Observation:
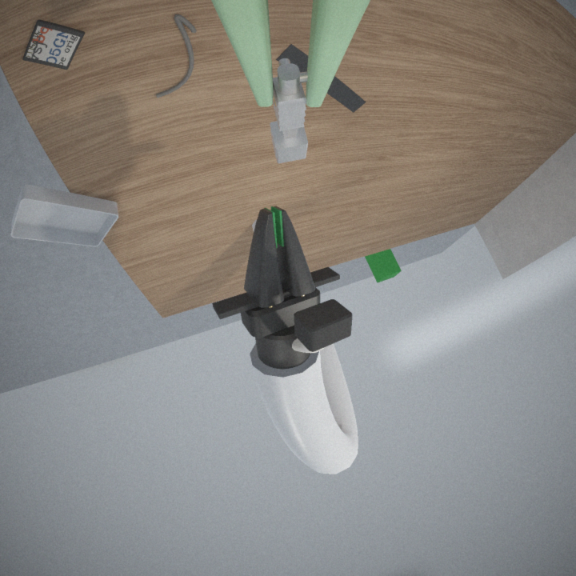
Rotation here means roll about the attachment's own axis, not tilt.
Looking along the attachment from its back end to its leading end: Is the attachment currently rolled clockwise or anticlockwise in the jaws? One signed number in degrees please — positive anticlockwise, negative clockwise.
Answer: 12.6
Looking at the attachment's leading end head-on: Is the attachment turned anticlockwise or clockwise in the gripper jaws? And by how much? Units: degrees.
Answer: clockwise, 12.6°
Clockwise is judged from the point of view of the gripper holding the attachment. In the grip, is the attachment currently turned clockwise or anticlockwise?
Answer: anticlockwise
